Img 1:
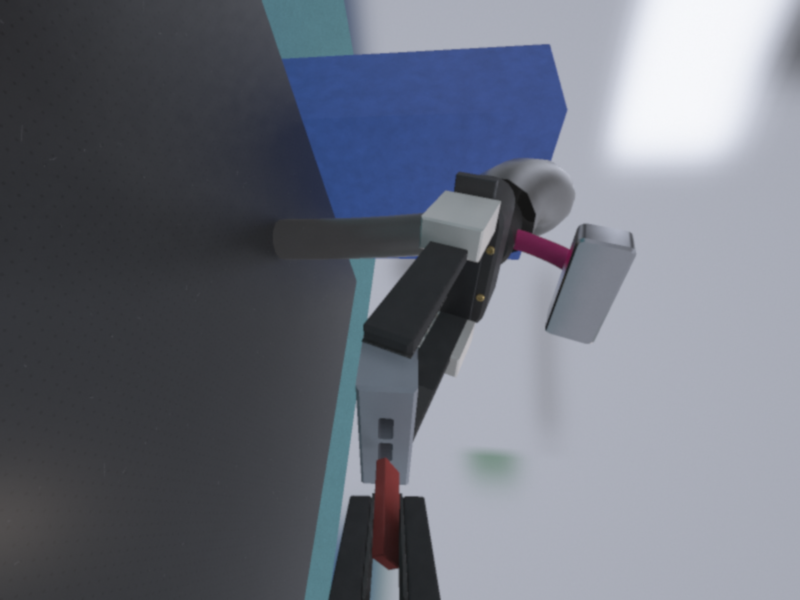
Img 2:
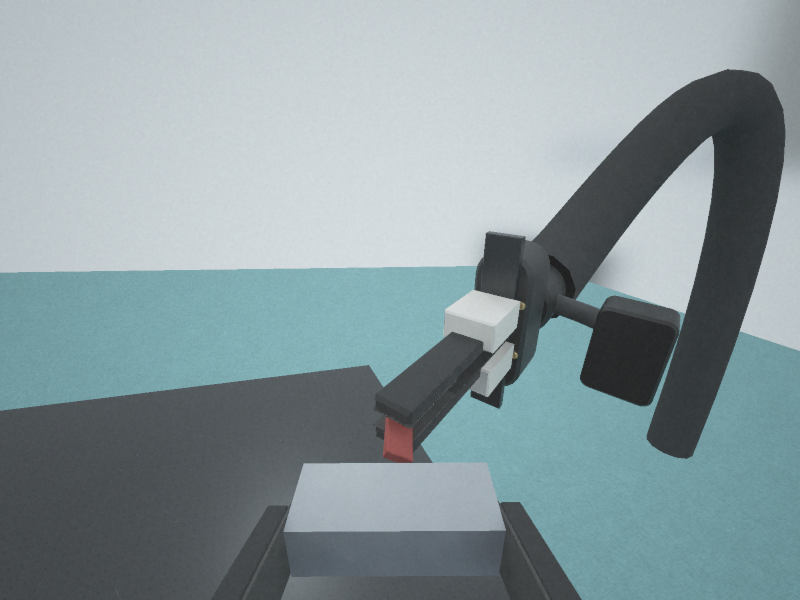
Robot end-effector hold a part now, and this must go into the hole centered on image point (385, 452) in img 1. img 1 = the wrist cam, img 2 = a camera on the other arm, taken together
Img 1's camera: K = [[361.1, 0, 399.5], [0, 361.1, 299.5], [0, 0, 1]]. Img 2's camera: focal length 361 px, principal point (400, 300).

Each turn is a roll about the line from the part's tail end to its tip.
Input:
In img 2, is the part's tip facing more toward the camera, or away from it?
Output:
Toward
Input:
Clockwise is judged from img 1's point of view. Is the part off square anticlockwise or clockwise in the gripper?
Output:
Anticlockwise
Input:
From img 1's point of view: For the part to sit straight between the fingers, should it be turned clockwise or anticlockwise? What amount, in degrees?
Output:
Clockwise, 27°
